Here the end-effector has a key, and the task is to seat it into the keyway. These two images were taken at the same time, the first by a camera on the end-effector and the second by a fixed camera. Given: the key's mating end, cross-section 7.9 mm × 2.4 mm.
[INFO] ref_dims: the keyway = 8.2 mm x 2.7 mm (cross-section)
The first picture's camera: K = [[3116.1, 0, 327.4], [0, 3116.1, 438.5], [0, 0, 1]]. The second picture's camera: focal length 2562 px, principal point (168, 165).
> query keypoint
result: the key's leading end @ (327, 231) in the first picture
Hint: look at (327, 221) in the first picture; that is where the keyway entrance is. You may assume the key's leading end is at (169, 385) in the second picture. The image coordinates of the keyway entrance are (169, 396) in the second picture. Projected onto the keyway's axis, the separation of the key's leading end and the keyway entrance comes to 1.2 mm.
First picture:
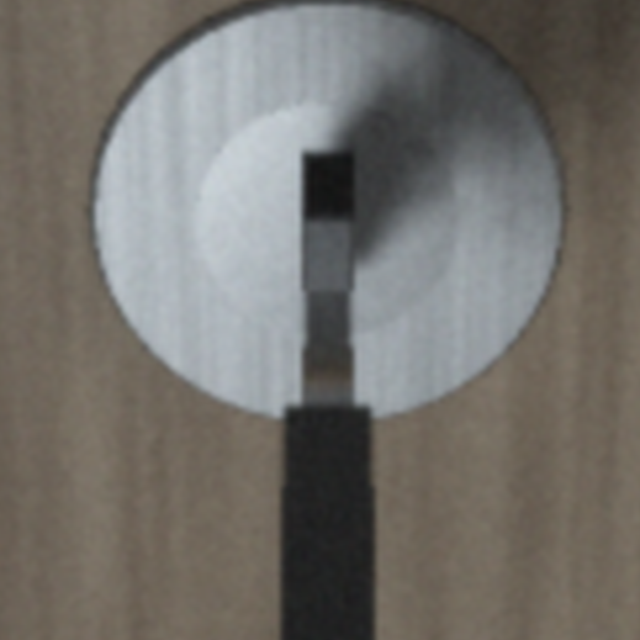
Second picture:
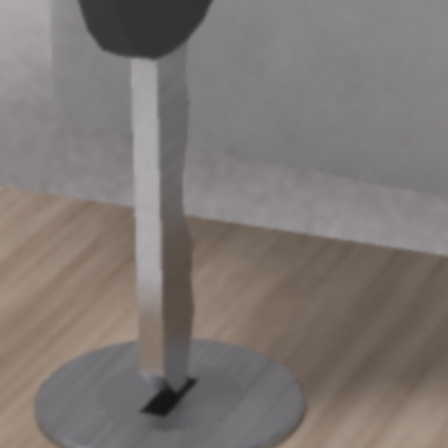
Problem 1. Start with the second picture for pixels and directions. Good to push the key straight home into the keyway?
Yes. It's lined up and straight, so guide it straight in.
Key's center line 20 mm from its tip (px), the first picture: (327, 419)
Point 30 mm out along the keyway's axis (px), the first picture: (327, 518)
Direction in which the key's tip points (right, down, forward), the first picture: [0.00, -0.50, 0.87]
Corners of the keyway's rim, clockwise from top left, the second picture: (173, 375), (199, 379), (165, 417), (138, 412)
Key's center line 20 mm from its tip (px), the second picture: (164, 189)
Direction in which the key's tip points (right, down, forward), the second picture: [0.02, 0.92, 0.39]
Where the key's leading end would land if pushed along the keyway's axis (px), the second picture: (169, 396)
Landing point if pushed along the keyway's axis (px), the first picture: (327, 221)
